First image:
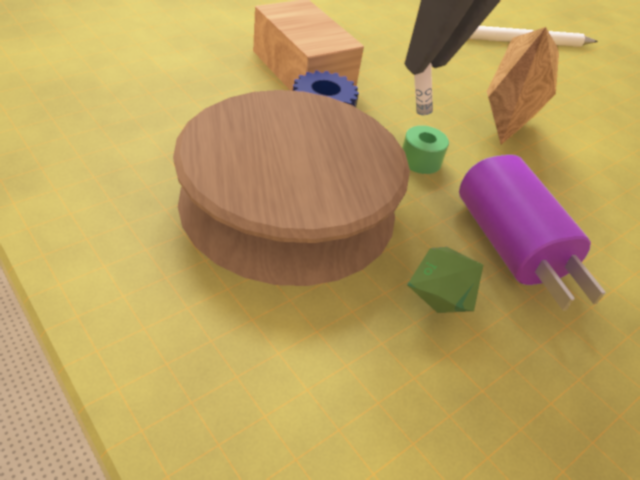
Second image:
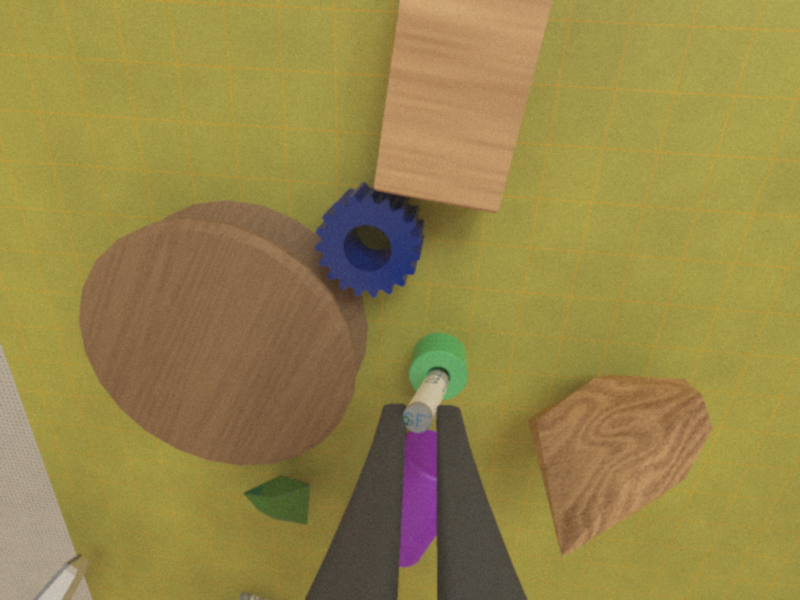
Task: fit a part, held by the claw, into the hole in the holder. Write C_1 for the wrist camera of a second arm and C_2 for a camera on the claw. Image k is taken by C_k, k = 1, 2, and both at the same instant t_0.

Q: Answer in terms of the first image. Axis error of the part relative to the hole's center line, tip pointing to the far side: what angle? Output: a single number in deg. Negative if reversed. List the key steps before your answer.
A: Tip at (424, 111)
10 mm back along its center line: (423, 89)
If it were straight, that would be at (430, 90)
The difference has a component of 0.1 px to the far side
At about 1.2 px/mm, that's 0.1 / 1.2 = 0.1 mm
Its rear end leans asin(0.1 / 10) = 1° that way, so its tip points to the near side
=> -1
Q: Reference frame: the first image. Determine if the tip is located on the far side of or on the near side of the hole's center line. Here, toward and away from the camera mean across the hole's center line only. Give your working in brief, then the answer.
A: The first image: tip at (424, 111), hole at (427, 137)
The second image: tip at (437, 381), hole at (437, 377)
Let g be the gap along the axis, d the offset away from the first image's camera, and s the offset to the right in the first image
s ≈ -4.5 mm
In the first image it looks 10.4 mm out along the axis: 0.84 g + 0.54 d + 0.01 s = 10.4
In the second image it looks -0.1 mm across the axis (right is positive): 0.83 d + 0.56 s = -0.1
Solving: g = 10.6 mm, d = 2.9 mm
=> Far side
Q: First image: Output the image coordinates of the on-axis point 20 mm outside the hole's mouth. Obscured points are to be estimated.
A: (440, 98)
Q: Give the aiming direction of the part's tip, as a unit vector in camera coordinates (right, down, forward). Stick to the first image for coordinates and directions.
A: [0.17, 0.76, 0.63]
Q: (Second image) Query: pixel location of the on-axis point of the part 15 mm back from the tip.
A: (427, 398)
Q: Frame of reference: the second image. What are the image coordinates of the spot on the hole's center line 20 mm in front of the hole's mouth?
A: (435, 415)
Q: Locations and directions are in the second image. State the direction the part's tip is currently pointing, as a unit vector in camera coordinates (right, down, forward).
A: [0.24, -0.17, 0.96]
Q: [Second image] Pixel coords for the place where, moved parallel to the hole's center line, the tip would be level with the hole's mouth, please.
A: (438, 363)
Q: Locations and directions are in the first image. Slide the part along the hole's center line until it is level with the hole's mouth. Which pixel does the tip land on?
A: (418, 131)
